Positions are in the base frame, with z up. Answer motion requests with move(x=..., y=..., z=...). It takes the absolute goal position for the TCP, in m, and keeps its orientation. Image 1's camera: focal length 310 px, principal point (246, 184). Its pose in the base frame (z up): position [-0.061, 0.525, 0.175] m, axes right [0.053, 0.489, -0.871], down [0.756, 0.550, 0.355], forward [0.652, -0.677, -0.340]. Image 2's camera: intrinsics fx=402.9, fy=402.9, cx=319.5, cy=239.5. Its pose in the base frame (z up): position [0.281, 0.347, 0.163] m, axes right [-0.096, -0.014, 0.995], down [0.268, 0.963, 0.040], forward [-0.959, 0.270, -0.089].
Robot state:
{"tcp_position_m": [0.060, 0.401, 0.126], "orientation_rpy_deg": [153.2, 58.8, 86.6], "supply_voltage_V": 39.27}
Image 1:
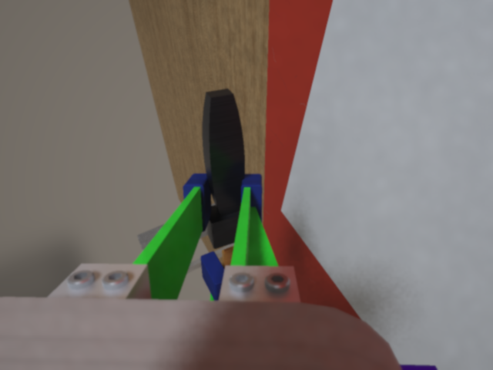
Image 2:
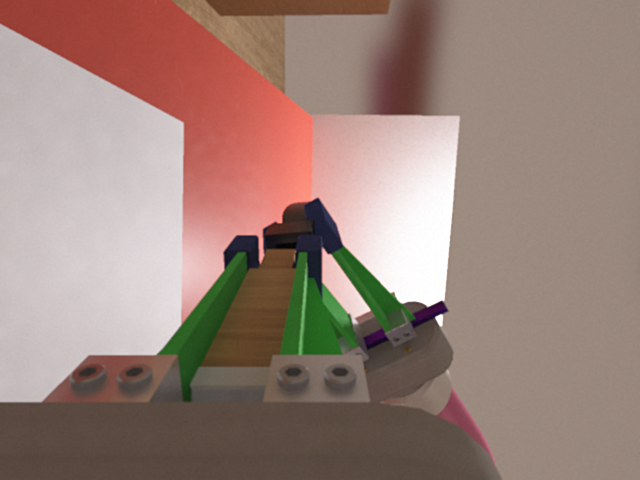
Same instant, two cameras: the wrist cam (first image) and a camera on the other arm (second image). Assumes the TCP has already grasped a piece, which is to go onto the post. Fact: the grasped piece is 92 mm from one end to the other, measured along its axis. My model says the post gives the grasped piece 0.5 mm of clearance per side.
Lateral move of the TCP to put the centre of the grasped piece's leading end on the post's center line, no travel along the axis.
move(x=0.060, y=0.400, z=0.123)
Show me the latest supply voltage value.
39.27 V
